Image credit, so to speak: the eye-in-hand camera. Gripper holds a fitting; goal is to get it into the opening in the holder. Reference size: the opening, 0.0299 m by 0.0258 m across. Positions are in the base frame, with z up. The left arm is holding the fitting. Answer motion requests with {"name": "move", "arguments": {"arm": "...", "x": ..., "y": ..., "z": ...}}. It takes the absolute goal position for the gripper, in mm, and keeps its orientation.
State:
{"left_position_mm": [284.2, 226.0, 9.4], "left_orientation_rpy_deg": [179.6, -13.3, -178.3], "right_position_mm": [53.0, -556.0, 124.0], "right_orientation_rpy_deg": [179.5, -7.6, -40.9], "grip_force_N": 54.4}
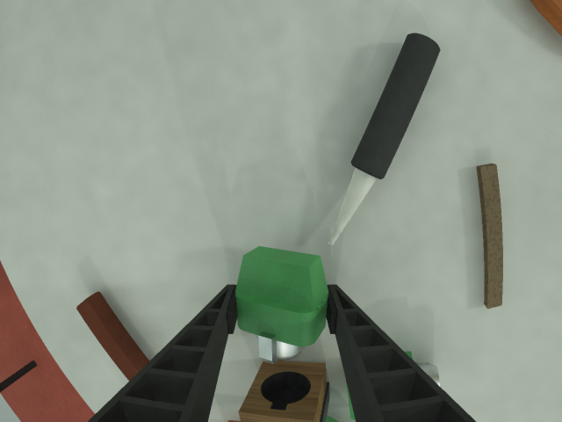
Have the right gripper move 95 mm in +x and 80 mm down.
{"name": "move", "arguments": {"arm": "right", "x": 148.0, "y": -556.0, "z": 44.0}}
